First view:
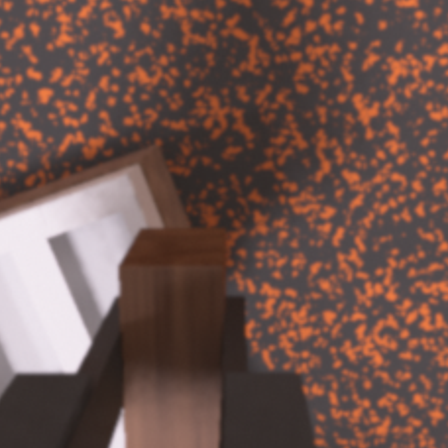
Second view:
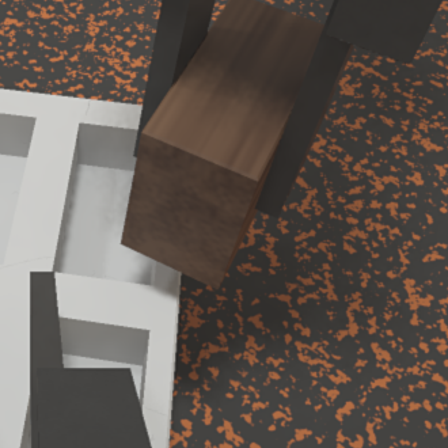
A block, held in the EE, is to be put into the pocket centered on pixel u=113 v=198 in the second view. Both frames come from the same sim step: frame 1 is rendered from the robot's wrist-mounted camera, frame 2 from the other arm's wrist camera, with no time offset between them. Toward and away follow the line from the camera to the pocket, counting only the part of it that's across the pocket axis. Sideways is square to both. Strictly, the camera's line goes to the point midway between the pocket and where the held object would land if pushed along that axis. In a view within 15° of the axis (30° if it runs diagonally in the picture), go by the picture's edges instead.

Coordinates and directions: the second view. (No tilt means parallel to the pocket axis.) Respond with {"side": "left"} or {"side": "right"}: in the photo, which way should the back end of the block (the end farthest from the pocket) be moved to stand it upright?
{"side": "left"}
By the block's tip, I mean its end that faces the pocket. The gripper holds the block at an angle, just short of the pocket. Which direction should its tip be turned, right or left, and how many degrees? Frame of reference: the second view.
Right, 2 degrees
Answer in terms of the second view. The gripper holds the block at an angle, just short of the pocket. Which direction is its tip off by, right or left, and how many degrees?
Left, 2 degrees
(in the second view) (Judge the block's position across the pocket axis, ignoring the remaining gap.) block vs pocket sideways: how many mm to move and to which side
26 mm, left
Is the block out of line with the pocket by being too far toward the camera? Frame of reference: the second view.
Yes
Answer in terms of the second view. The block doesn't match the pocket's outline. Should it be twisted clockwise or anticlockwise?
anticlockwise
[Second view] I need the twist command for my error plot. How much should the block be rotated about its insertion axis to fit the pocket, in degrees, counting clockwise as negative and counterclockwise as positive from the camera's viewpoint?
20°
